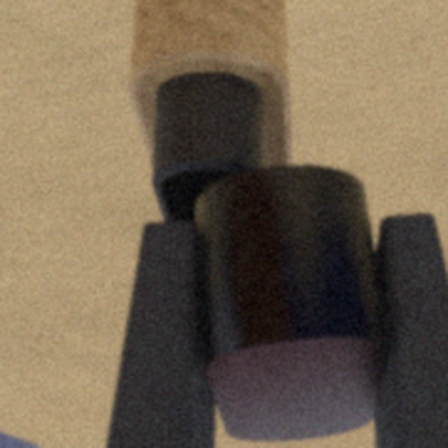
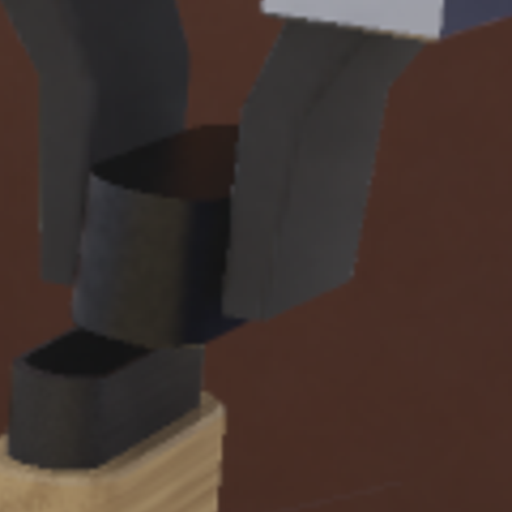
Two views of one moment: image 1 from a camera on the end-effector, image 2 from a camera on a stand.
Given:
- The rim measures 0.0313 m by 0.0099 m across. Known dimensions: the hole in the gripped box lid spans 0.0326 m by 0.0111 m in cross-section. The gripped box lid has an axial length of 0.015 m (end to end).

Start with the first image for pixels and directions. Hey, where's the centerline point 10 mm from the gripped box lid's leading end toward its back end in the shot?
(294, 351)
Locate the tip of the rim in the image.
(218, 230)
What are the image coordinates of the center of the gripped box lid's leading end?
(283, 250)
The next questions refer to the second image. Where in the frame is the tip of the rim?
(112, 339)
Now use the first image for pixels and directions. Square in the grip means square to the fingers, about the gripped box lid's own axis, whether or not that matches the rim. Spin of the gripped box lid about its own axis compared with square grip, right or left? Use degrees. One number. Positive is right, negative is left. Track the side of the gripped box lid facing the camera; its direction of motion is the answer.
0
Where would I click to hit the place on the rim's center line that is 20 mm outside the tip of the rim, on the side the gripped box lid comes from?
(218, 428)
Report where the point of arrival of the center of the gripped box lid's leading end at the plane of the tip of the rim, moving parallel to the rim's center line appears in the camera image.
(282, 213)
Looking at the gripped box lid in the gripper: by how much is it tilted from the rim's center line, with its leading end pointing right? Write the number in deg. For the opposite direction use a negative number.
-4
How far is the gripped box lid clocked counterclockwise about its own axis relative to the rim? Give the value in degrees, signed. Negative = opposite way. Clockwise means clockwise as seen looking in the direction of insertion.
-1
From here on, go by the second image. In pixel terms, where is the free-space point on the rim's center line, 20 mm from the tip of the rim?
(127, 139)
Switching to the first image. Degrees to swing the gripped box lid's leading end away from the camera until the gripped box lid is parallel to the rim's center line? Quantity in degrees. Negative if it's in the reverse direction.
-2
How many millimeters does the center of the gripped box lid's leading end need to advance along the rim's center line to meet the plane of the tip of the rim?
3.8 mm
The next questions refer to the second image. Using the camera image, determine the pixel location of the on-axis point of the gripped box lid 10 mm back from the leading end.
(203, 206)
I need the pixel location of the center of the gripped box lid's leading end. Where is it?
(188, 305)
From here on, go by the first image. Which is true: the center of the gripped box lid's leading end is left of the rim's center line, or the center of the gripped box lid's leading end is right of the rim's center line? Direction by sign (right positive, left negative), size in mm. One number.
6.0
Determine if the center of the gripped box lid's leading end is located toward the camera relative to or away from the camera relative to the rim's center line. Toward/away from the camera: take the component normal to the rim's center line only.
toward
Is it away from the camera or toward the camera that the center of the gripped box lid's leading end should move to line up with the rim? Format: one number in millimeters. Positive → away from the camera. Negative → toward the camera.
3.9
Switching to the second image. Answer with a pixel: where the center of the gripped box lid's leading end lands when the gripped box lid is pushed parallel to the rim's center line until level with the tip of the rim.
(185, 343)
